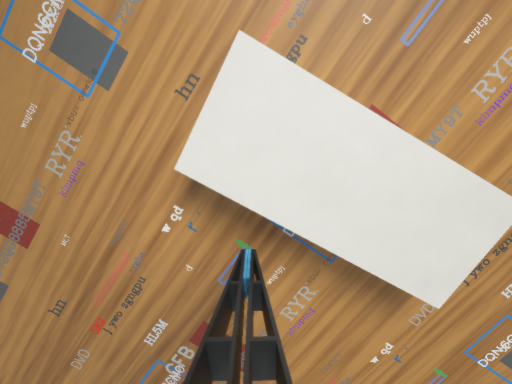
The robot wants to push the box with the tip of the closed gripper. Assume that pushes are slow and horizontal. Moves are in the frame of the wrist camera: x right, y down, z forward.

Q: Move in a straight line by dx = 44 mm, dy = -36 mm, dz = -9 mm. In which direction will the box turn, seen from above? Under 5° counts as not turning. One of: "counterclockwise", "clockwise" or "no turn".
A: no turn

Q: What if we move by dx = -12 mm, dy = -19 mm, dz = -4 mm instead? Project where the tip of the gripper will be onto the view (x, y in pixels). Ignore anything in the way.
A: (229, 229)

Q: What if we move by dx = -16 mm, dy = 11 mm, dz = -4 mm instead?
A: (221, 278)

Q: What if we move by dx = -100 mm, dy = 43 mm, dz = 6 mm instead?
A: (93, 322)

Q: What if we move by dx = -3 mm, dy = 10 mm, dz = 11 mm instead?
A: (245, 269)
